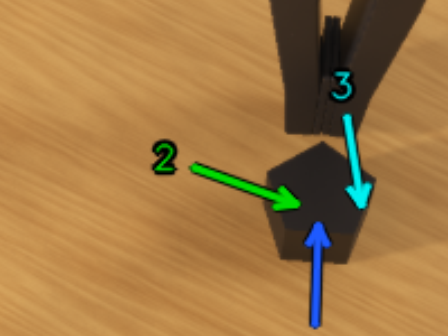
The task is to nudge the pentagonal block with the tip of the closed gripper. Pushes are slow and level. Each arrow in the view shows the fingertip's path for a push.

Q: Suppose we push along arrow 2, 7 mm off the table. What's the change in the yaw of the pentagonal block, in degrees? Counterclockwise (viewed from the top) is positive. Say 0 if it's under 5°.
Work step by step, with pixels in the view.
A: The push goes from [194, 167] to [295, 204].
In the view, it goes mostly right.
The center of mass is at [318, 206]. Projected to the push's height, it's at [317, 211].
The push's line passes through the center of mass.
Pushing right, through the center of mass, slides it with almost no turn.
Answer: 0
